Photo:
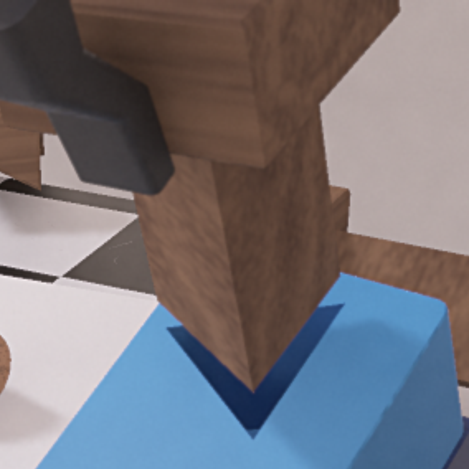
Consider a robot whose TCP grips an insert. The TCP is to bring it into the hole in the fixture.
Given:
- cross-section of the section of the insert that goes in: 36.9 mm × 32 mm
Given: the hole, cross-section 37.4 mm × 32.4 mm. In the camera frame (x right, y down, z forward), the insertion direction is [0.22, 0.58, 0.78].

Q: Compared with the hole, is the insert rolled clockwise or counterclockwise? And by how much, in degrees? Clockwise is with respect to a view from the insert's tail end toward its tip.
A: counterclockwise, 4 degrees
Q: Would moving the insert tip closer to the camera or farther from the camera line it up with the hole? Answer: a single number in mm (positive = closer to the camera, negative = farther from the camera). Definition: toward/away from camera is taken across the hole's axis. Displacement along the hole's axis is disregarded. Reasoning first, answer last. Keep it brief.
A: Tip at (250, 326), hole at (253, 355)
Gap along the axis ≈ 8.5 mm
Pushed straight in, it lands at (259, 355)
Its miss has a component of 1.2 px closer to the camera
Scale that way ≈ 3.69 px/mm
Offset = 1.2 / 3.69 = 0.3 mm
=> -0.3
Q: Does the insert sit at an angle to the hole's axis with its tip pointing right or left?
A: left
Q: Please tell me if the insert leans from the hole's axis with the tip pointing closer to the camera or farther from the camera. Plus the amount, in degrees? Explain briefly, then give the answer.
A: If it were straight, the insert would be seen about 44° from end-on
It's seen about 53° from end-on
Its tail end leans 53 - 44 = 9° farther from the camera, so its tip points closer to the camera
=> closer, 9 degrees
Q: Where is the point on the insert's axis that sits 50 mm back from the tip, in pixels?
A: (209, 96)
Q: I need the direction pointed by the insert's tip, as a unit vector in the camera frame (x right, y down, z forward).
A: [0.16, 0.71, 0.68]
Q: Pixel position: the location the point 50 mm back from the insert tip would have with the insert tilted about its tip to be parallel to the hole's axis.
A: (192, 126)
